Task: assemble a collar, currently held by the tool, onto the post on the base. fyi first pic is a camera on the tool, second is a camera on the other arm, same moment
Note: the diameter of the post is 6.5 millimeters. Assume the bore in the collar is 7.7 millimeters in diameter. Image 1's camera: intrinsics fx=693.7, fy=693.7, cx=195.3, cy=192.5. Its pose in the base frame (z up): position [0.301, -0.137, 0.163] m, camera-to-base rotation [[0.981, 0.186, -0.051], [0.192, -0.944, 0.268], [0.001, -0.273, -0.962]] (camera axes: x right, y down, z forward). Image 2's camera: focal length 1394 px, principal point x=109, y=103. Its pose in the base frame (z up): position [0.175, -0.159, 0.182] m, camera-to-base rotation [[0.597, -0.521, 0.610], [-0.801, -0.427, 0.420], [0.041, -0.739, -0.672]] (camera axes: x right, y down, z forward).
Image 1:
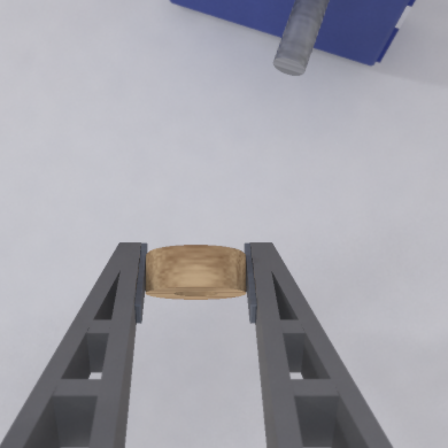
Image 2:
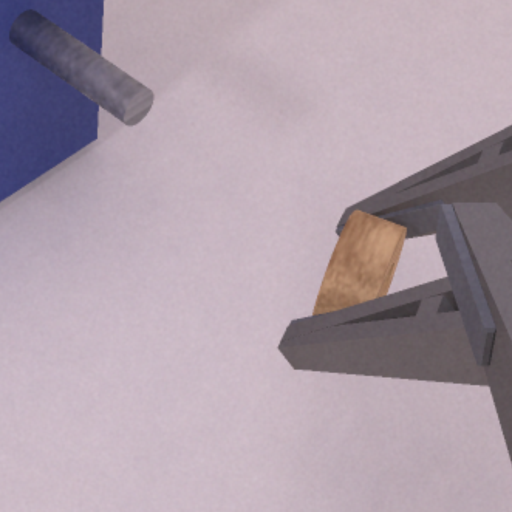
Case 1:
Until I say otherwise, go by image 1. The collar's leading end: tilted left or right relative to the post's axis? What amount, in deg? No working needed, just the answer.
left, 20°
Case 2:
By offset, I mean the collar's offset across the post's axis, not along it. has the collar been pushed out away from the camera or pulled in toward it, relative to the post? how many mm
pulled in toward the camera, 1 mm
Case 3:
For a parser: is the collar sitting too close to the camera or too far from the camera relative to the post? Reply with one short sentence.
It is too close to the camera.
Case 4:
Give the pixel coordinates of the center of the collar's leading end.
x=195, y=253
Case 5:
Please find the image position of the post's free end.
x=288, y=66
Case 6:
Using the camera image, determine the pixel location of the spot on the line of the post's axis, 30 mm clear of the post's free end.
x=240, y=207
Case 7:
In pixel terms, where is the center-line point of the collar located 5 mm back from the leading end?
x=195, y=281
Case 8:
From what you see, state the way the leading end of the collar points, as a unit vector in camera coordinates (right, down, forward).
[0.00, -0.96, 0.27]
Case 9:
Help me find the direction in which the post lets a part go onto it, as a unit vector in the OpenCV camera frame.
[0.33, -0.91, 0.26]
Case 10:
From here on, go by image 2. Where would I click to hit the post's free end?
x=139, y=107
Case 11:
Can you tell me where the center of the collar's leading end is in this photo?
x=333, y=271
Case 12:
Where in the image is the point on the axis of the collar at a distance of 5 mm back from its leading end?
x=368, y=284
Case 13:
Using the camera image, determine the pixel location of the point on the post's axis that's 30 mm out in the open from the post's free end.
x=291, y=213
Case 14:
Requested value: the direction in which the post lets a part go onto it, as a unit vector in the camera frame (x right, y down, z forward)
[-0.70, -0.50, 0.50]
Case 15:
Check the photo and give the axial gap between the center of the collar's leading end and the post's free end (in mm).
41 mm
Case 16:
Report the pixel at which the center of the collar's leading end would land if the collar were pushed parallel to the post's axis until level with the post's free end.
x=117, y=117
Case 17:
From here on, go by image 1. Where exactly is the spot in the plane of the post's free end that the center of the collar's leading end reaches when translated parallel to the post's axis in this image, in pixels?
x=266, y=57
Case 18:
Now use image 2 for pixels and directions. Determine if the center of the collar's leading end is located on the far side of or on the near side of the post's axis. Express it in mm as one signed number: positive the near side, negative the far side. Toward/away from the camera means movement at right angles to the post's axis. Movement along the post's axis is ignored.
4
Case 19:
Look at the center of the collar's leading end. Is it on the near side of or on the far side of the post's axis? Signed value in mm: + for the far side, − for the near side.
-4
